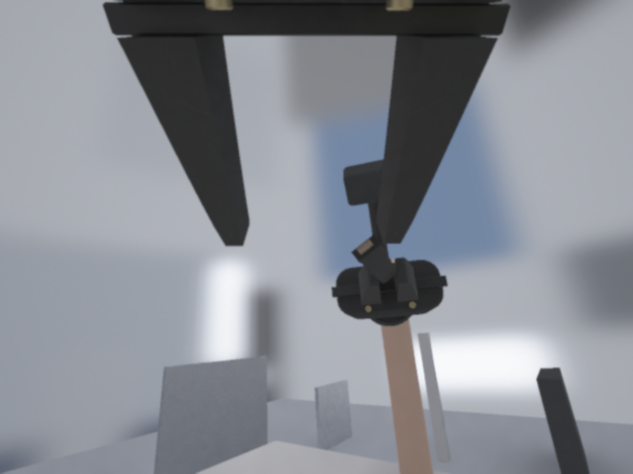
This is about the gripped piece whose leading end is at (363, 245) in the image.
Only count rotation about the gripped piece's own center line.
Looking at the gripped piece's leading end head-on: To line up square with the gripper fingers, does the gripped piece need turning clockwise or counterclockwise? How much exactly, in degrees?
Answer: 30.4° clockwise
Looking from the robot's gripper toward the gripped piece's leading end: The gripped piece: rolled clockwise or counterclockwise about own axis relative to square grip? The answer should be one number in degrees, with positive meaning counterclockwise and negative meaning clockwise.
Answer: -30.4
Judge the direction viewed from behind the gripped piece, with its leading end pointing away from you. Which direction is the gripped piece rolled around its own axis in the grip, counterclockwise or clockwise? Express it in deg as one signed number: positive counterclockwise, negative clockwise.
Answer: -30.4
